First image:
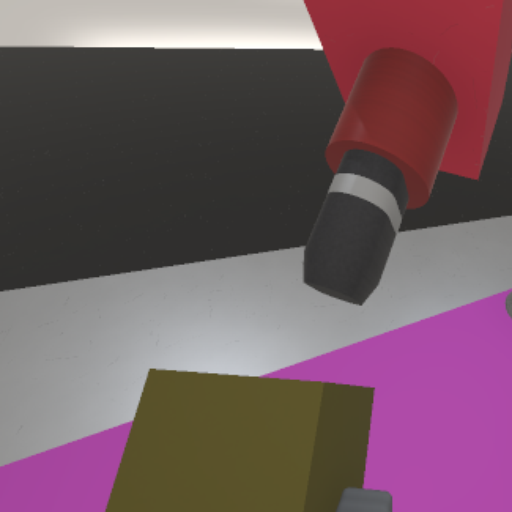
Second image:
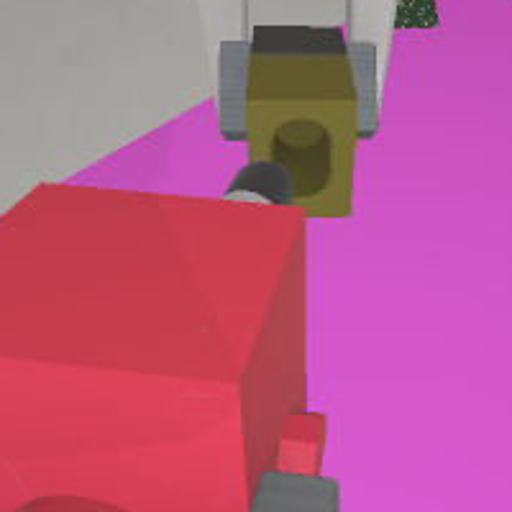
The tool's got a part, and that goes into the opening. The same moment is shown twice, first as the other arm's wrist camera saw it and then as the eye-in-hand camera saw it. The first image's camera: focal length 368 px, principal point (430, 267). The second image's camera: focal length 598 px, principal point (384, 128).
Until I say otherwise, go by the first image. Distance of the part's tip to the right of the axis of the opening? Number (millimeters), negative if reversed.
5.9
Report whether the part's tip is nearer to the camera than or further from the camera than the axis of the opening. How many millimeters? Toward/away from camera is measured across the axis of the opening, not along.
5.5 mm nearer
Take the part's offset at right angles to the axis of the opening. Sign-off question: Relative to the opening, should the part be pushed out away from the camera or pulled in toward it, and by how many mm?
Out away from the camera, 5.5 mm
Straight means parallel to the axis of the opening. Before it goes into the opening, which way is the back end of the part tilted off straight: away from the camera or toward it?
The back end is tilted 9° toward the camera.
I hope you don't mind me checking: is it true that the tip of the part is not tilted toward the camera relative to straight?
Yes
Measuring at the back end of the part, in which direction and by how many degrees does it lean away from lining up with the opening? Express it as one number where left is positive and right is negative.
-11°
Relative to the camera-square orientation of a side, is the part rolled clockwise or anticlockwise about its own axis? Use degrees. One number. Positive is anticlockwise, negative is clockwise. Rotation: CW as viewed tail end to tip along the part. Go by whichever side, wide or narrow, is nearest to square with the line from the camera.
-20
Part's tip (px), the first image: (334, 294)
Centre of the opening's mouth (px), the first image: (287, 380)
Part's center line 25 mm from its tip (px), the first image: (376, 184)
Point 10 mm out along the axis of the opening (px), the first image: (297, 328)
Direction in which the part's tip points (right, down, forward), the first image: [-0.30, 0.93, -0.23]
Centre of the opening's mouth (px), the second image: (301, 162)
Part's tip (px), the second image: (270, 193)
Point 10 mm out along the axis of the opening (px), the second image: (303, 185)
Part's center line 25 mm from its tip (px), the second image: (235, 263)
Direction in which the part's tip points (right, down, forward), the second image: [0.09, -0.43, 0.90]
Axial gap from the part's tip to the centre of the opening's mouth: 16.7 mm
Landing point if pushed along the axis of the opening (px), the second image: (271, 153)
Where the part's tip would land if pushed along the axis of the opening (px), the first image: (320, 382)
